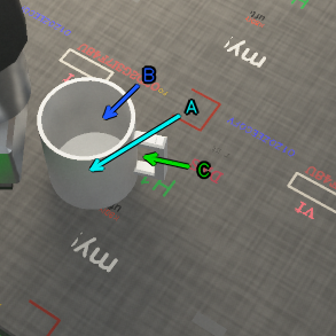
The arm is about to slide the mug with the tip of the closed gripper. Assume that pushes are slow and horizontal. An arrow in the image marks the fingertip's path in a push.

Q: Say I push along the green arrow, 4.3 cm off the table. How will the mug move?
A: It slides along with almost no turn.
